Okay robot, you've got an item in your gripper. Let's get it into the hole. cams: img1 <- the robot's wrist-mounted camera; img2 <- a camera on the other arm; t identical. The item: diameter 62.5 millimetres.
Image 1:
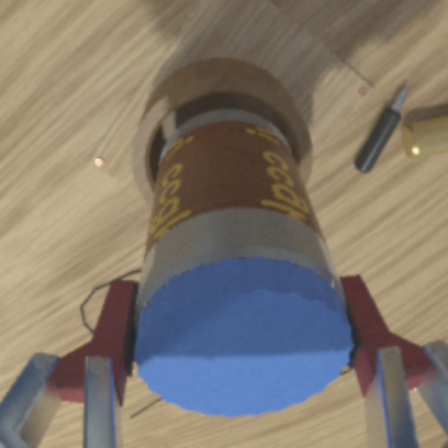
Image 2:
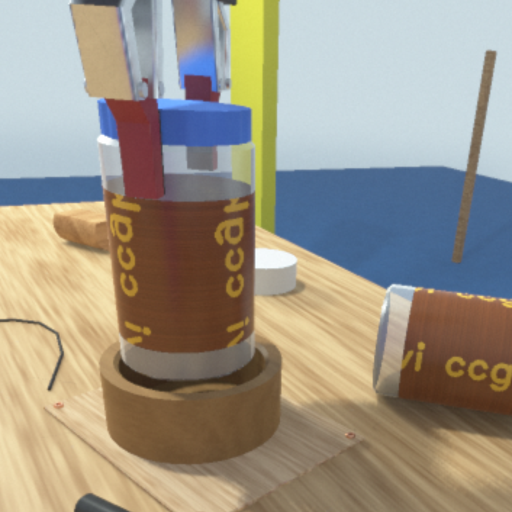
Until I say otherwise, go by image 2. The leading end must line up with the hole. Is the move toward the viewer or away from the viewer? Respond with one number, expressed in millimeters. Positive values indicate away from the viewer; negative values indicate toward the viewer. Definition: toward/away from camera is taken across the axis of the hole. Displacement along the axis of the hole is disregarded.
+1
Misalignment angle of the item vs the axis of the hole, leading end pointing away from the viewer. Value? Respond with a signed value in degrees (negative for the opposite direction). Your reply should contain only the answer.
0
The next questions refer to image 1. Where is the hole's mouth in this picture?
[223, 165]
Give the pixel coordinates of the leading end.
[226, 169]
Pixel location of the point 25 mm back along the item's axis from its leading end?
[229, 198]
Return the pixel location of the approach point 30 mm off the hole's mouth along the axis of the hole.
[225, 199]
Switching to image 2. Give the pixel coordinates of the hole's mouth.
[193, 357]
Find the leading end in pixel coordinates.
[189, 353]
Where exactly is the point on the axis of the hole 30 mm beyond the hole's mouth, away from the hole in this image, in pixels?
[190, 298]
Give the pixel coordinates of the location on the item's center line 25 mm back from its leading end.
[187, 305]
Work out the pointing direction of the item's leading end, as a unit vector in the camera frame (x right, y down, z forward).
[-0.06, 0.88, 0.48]
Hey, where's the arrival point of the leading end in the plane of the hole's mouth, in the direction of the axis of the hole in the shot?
[189, 358]
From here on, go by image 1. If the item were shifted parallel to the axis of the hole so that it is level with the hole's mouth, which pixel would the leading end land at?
[226, 167]
